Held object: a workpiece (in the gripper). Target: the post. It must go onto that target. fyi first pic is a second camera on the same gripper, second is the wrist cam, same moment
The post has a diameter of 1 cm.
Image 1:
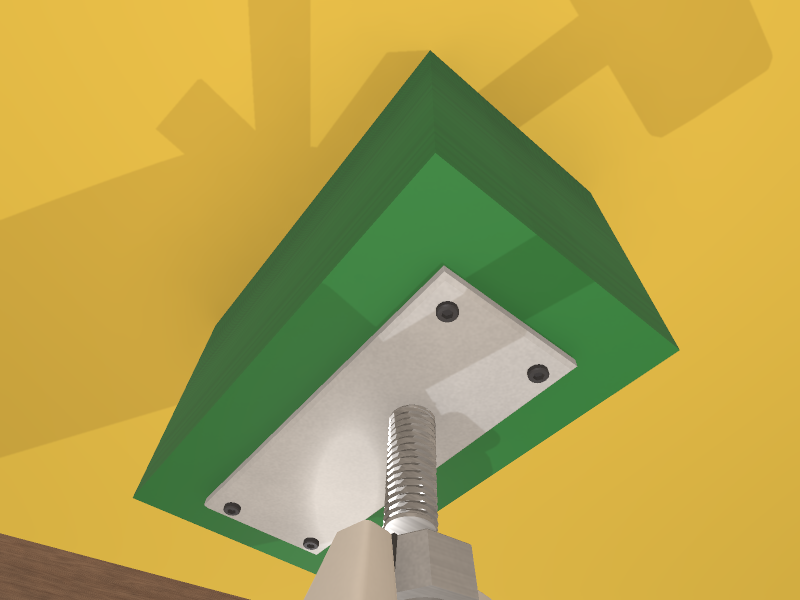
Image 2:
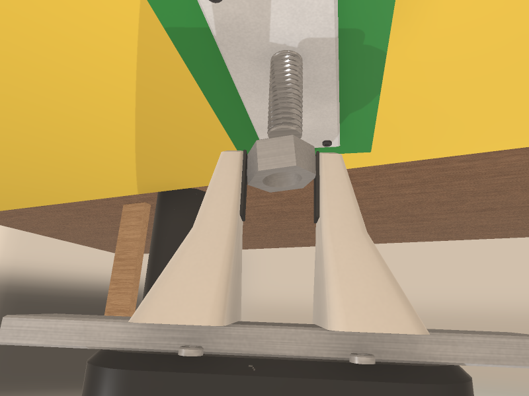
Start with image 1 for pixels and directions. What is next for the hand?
Tilt the workpiece's rear end 4° left and 4° toward the camera, pivoting on its leading end. Shift the workpiece 1.2 mm left and 2.8 mm away from the camera. Then guide it straight on.
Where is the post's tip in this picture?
(410,531)
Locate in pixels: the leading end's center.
(416,555)
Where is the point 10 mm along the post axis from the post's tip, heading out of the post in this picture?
(409,589)
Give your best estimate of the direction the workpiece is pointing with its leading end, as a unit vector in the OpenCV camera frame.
[-0.04, -0.65, 0.76]
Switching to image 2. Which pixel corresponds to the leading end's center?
(279,150)
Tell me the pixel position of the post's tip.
(284,136)
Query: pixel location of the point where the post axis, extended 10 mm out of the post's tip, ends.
(284,169)
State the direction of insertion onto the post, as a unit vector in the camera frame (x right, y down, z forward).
[0.04, -0.95, 0.32]
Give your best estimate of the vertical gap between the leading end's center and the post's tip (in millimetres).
5.9 mm
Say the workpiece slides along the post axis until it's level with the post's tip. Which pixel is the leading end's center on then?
(280,131)
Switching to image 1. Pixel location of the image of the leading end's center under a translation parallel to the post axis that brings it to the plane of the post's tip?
(417,522)
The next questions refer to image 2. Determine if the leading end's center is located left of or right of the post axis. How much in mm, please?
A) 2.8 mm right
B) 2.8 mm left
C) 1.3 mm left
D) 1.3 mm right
C
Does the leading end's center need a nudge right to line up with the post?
Yes
